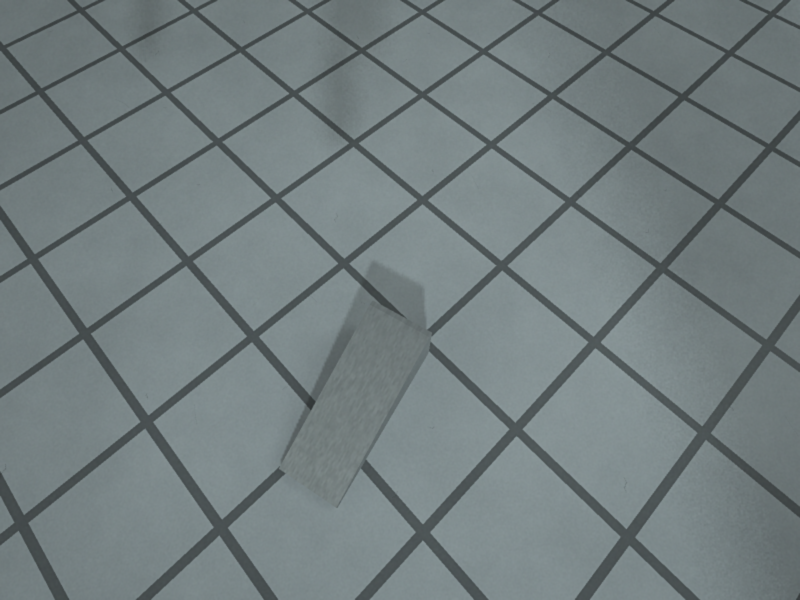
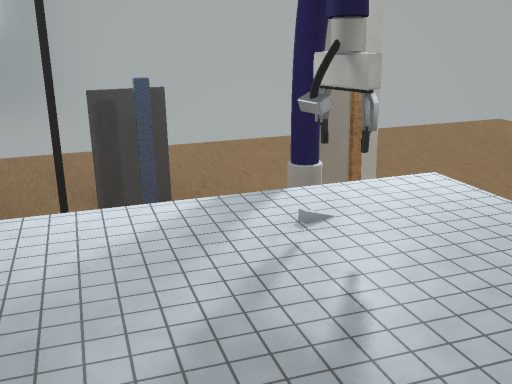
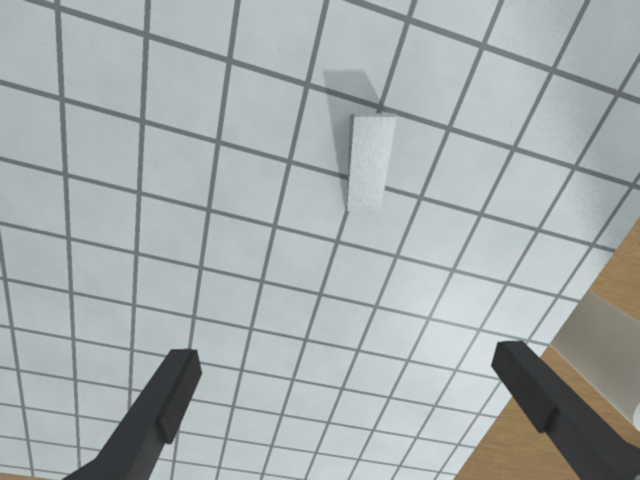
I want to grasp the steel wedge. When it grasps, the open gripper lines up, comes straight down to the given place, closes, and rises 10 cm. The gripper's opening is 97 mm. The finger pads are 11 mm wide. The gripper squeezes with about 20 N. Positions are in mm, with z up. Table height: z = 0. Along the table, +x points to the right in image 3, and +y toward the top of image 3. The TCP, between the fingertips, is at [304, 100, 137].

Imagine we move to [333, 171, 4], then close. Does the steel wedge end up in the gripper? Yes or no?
Yes

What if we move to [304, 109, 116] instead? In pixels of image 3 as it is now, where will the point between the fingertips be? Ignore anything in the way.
[342, 297]

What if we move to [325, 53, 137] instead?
[397, 448]

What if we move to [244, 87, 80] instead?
[218, 295]

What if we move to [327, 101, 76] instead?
[378, 267]

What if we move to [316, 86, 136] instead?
[378, 382]

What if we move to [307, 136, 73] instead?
[340, 199]

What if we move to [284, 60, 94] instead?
[296, 354]

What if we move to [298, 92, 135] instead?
[327, 368]
